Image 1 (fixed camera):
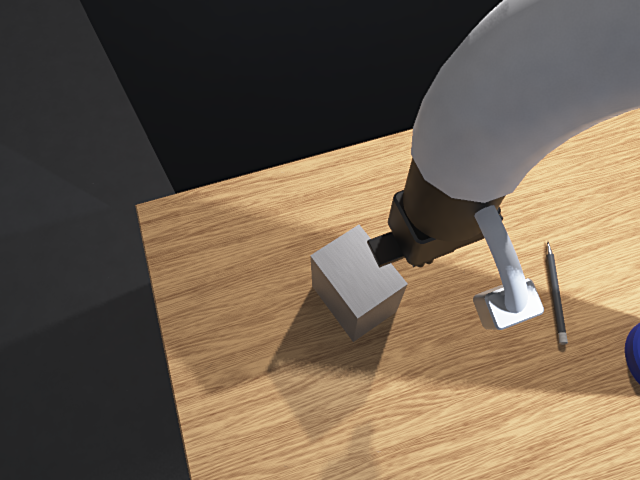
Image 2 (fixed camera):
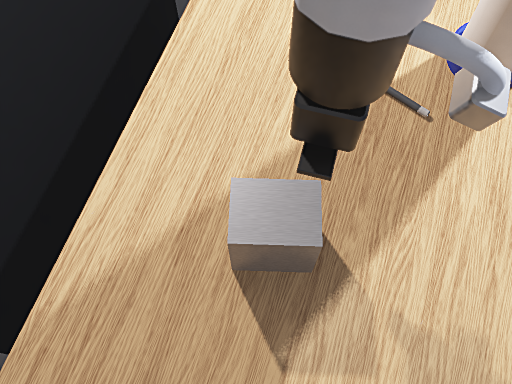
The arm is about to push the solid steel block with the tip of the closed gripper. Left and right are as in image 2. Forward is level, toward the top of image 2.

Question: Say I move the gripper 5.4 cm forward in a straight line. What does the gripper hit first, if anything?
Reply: Nothing
